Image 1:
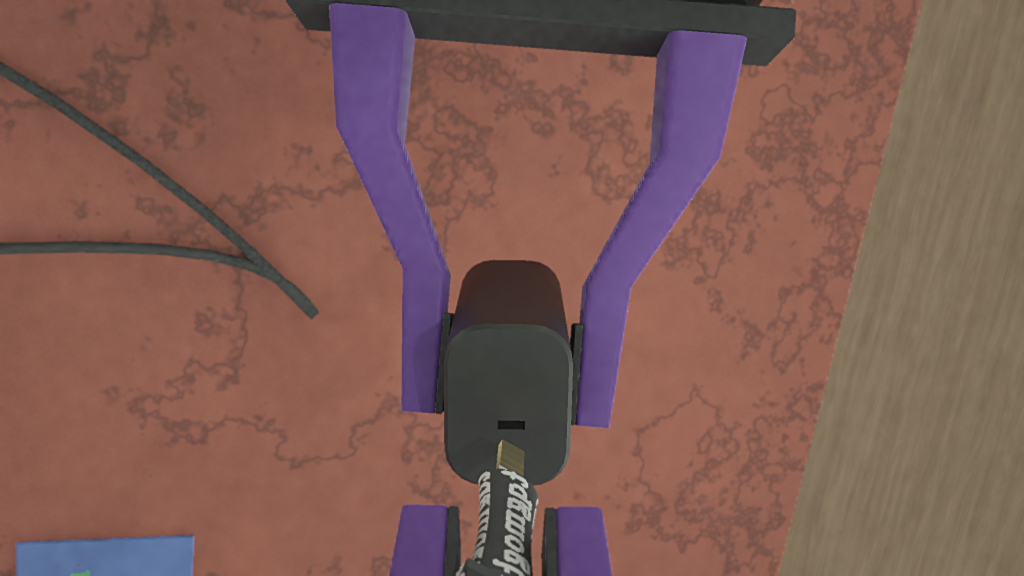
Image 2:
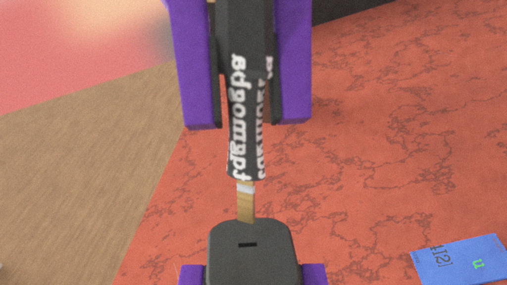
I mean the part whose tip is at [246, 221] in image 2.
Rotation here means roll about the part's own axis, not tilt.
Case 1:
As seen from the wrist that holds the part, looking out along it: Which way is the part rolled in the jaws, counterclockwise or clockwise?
clockwise
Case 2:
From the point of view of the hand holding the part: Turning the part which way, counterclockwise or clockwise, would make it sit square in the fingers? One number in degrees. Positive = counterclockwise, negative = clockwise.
31
